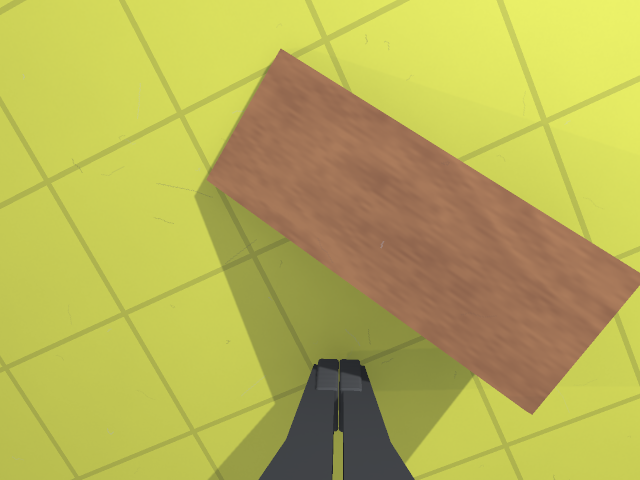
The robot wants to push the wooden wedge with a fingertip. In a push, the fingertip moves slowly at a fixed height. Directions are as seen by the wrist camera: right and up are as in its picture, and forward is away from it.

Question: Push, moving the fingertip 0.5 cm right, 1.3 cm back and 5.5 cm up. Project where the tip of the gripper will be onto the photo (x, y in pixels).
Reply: [358, 195]

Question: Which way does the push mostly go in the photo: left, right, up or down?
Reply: up

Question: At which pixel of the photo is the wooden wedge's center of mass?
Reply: [440, 245]

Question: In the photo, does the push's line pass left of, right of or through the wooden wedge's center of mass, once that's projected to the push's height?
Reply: Left of it

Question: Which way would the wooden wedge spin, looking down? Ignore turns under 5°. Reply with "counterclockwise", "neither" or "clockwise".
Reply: clockwise
